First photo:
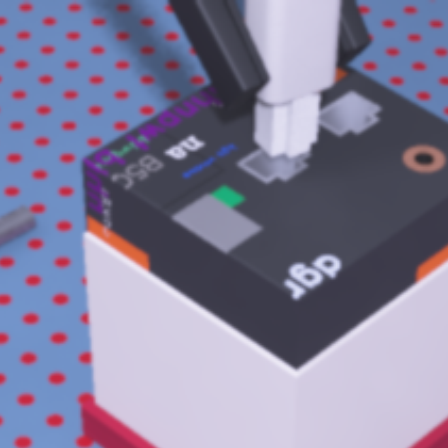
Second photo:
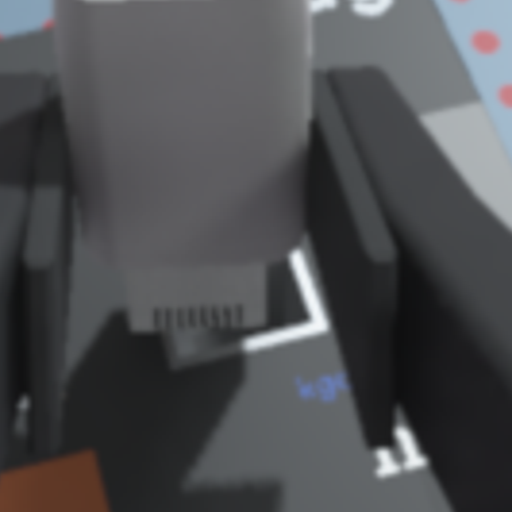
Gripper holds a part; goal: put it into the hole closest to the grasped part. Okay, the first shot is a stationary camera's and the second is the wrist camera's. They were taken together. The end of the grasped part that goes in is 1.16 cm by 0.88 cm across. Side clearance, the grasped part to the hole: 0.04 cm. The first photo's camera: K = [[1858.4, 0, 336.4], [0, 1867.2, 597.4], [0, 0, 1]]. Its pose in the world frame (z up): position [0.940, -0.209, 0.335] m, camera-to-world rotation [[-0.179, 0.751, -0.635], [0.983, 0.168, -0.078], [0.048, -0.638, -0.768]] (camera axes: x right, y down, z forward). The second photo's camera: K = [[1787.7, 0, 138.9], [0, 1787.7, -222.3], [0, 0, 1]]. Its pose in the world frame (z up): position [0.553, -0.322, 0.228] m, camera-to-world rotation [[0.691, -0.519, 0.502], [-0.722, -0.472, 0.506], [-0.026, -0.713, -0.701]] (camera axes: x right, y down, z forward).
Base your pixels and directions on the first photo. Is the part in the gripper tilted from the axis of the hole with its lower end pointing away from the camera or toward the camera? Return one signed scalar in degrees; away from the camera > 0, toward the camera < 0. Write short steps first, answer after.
If it were straight, the part would be seen about 53° from end-on
It's seen about 54° from end-on
Its tail end leans 54 - 53 = 1° away from the camera, so its lower end points toward the camera
=> -1
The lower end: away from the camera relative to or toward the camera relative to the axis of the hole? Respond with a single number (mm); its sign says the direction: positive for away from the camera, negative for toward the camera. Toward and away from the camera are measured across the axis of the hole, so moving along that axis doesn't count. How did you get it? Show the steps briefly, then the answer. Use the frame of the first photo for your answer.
The first photo: lower end at (285, 141), hole at (274, 159)
The second photo: lower end at (197, 295), hole at (235, 303)
Let g be the gap along the axis, d the offset away from the first photo's camera, and s the offset to the right in the first photo
s ≈ 2.4 mm
In the first photo it looks 3.8 mm out along the axis: 0.8 g + 0.6 d = 3.8
In the second photo it looks 0.6 mm out along the axis: 0.49 g - 0.76 d + 0.44 s = 0.6
Solving: g = 2.9 mm, d = 2.5 mm
=> 2.5
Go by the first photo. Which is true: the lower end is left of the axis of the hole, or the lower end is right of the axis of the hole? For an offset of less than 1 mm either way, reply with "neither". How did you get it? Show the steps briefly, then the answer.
Lower end at (285, 141), hole at (274, 159)
Gap along the axis ≈ 2.9 mm
Pushed straight in, it lands at (285, 152)
Its miss has a component of 11.0 px right
Scale that way ≈ 4.59 px/mm
Offset = 11.0 / 4.59 = 2.4 mm
=> Right
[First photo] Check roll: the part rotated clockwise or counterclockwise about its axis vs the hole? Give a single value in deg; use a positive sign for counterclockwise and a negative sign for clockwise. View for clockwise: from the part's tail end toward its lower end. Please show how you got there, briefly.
Across its lower end, its midline runs from (263, 149) to (307, 133)
Matched to the hole, that would run from (267, 152) to (303, 130)
So it's rolled about 14° clockwise
=> -14
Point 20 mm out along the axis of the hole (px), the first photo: (276, 80)
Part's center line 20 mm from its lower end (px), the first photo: (290, 61)
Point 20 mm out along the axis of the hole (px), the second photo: (238, 177)
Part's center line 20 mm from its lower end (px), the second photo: (190, 166)
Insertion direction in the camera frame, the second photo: [0.03, 0.71, 0.70]
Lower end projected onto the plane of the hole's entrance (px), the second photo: (197, 311)
